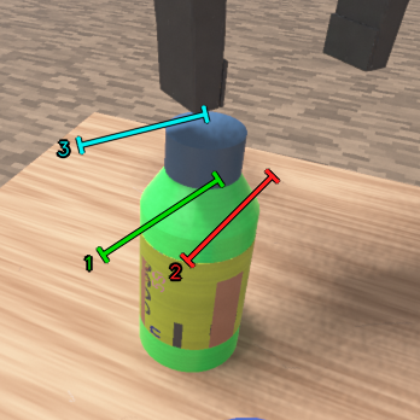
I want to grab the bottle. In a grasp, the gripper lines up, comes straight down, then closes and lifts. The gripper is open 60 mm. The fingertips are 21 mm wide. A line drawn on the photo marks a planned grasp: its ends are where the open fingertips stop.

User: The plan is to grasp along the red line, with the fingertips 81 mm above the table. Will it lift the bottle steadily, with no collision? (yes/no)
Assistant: no
